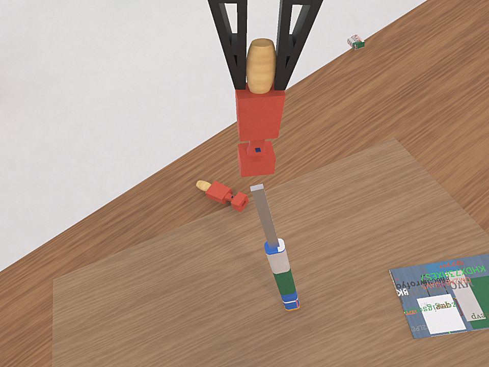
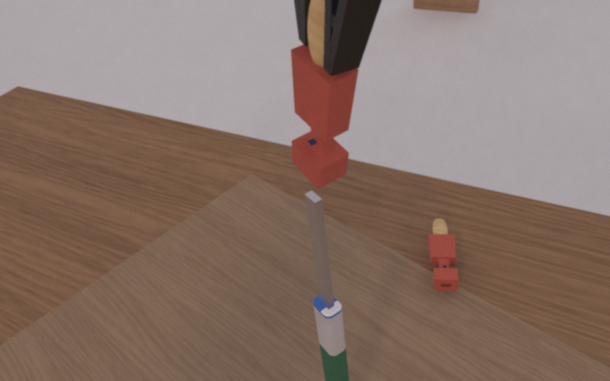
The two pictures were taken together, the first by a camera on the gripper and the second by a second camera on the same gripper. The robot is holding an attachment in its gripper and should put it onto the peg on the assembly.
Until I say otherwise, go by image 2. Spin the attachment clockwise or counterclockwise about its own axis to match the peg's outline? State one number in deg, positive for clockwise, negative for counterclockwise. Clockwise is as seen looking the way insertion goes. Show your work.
Across its leading end, its midline runs from (304, 175) to (333, 159)
Matched to the peg, that would run from (304, 175) to (333, 160)
So it's rolled about 1° counterclockwise
So: 1
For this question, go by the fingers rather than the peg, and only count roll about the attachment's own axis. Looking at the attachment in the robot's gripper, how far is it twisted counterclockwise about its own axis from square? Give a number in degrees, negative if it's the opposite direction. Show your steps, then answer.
Across its leading end, its midline runs from (304, 175) to (333, 159)
Square in the fingers, that would run from (302, 173) to (335, 161)
So it's rolled about 9° counterclockwise
So: 9
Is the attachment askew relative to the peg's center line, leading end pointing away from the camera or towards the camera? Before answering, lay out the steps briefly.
If it were straight, the attachment would be seen about 53° from end-on
It's seen about 42° from end-on
Its rear end leans 53 - 42 = 11° towards the camera, so its leading end points away from the camera
So: Away
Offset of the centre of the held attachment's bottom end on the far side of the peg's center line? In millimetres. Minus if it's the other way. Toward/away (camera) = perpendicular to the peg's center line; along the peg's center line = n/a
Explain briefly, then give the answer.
Image 2: leading end at (319, 167), peg at (313, 196)
Image 1: leading end at (255, 166), peg at (256, 187)
Let g be the gap along the axis, d the offset away from image 2's camera, and s the offset to the right in image 2
s ≈ 3.1 mm
In image 2 it looks 9.1 mm out along the axis: 0.77 g + 0.64 d - 0.01 s = 9.1
In image 1 it looks 2.3 mm across the axis (right is positive): -0.81 d + 0.58 s = 2.3
Solving: g = 12.4 mm, d = -0.6 mm
So: -0.6
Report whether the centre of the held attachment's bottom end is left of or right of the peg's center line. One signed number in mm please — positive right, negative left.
3.1
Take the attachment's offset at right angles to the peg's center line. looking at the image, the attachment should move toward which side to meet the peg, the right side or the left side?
the left side
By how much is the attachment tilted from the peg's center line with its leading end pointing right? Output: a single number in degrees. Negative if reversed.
-6
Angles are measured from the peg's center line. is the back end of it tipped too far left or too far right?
right
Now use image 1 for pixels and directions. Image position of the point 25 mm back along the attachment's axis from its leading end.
(257, 124)
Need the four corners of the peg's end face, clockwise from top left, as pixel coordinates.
(250, 186), (262, 183), (263, 188), (250, 191)
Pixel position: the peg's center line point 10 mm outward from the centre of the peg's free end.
(252, 174)
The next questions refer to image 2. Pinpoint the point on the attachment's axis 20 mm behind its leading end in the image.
(321, 121)
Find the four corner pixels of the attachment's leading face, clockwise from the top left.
(290, 161), (319, 146), (347, 173), (318, 190)
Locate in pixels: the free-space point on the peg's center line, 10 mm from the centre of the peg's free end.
(310, 173)
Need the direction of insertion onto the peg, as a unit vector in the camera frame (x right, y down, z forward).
[0.11, 0.76, 0.64]
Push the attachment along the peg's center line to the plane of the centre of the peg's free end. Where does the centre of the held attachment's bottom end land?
(322, 196)
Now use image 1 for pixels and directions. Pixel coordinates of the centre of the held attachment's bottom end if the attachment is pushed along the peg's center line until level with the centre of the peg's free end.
(260, 182)
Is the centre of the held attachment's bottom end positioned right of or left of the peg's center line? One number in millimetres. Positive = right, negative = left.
2.3
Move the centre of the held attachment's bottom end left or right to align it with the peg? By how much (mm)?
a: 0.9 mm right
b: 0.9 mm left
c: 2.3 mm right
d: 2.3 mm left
d
